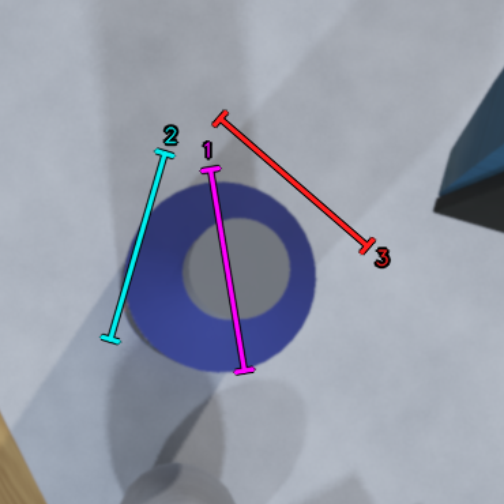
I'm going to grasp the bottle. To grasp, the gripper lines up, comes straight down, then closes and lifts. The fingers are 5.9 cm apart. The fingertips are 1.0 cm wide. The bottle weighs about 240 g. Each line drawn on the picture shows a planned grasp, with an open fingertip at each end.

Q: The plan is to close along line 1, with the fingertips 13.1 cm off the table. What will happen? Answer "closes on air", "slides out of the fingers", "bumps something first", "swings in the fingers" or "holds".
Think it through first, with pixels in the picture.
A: Open fingertips: (210, 169) and (244, 370)
Way in: clear.
The fingers overlap it by 1.1 cm from their tips.
Width at the pads: 2.7 cm
Once gripped, the pads press on it head-on.
Weight: about 240 g
Center of mass: (206, 282), 0.2 cm horizontally from the middle of where it's gripped
The pads can hold that.
Answer: holds
